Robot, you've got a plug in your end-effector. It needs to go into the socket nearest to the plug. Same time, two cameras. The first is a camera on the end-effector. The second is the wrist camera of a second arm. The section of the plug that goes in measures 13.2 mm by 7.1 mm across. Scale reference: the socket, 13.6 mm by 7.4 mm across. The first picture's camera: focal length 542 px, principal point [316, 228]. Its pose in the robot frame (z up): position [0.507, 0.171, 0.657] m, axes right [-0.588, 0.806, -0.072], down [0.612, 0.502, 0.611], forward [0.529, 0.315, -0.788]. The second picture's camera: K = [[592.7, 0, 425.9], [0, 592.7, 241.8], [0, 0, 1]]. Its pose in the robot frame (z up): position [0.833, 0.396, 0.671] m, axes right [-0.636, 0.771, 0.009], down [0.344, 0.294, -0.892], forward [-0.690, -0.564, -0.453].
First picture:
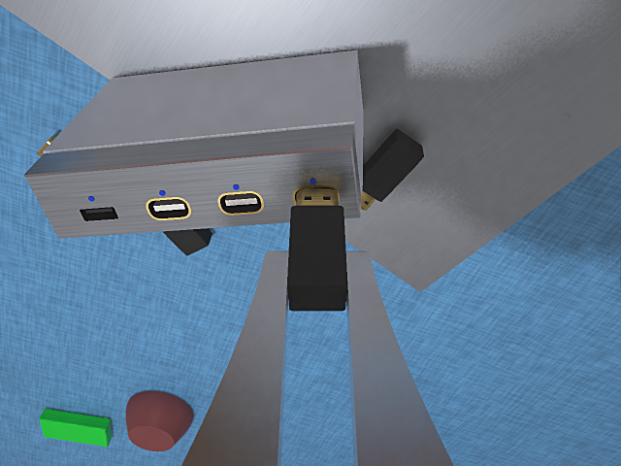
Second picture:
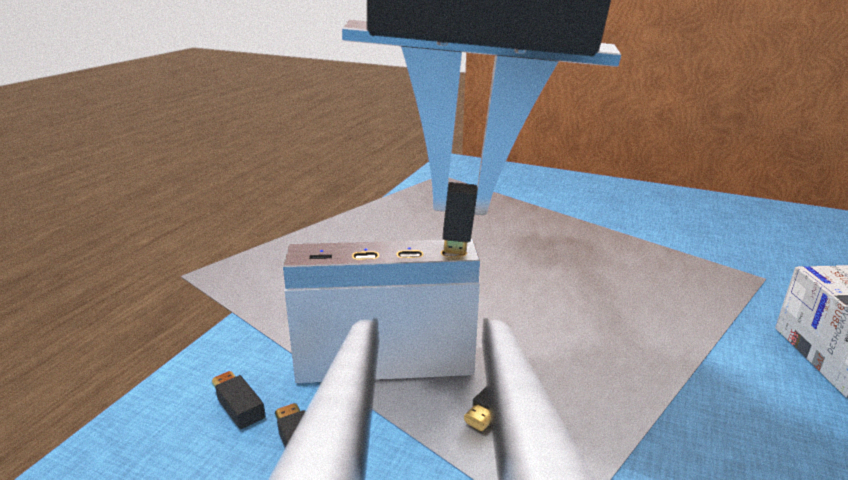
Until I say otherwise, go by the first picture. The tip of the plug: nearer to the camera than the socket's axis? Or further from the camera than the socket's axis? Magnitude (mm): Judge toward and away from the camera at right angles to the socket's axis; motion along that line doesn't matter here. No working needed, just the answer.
1.0 mm nearer
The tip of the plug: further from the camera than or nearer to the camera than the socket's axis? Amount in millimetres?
1.0 mm nearer
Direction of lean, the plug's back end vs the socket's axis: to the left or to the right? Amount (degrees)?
5 deg right
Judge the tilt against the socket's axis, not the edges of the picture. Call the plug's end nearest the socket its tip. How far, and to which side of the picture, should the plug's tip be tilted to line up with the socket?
5° to the right
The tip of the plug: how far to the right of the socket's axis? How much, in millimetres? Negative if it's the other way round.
0.4
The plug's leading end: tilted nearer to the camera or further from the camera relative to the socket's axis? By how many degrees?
7 deg nearer
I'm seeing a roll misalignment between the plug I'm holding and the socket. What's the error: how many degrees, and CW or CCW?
8° CW
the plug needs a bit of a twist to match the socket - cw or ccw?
ccw
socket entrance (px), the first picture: [315, 197]
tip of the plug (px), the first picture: [317, 196]
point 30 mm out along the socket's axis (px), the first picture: [308, 259]
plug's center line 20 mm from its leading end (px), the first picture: [317, 242]
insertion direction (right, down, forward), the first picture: [0.07, -0.61, 0.79]
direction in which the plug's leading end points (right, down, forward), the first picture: [0.00, -0.71, 0.71]
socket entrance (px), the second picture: [453, 252]
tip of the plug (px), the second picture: [454, 250]
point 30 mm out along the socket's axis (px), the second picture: [455, 204]
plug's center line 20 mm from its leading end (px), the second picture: [458, 220]
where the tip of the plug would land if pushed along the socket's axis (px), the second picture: [454, 252]
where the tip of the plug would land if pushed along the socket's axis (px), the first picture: [317, 195]
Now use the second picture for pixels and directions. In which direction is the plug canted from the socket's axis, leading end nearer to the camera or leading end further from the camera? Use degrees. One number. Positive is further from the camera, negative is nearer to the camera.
7
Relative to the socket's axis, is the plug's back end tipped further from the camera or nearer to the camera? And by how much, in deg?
7 deg nearer
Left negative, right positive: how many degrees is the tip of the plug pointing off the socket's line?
-4°
